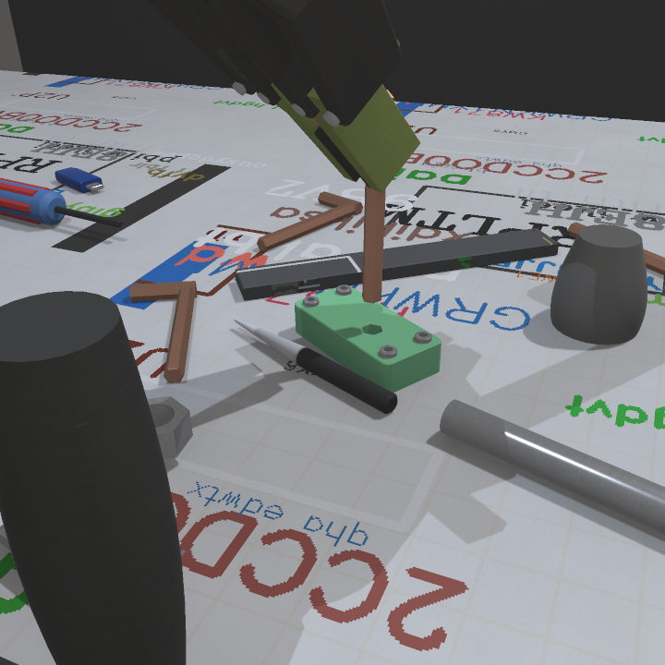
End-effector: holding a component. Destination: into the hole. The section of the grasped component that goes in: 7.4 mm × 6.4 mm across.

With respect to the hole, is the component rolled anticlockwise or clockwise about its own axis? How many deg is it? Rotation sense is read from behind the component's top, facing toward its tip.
0°
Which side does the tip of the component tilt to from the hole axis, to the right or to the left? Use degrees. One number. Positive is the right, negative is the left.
-1
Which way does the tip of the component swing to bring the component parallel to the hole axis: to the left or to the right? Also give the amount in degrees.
1° right
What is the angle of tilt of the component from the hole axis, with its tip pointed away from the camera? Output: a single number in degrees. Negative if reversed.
-1
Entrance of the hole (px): [372, 329]
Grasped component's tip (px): [371, 299]
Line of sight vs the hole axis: 60°
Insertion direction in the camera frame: [0.02, 0.87, 0.50]
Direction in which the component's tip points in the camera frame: [0.00, 0.87, 0.49]
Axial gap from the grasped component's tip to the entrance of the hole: 12 mm
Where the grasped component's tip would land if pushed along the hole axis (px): [371, 328]
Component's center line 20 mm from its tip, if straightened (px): [372, 248]
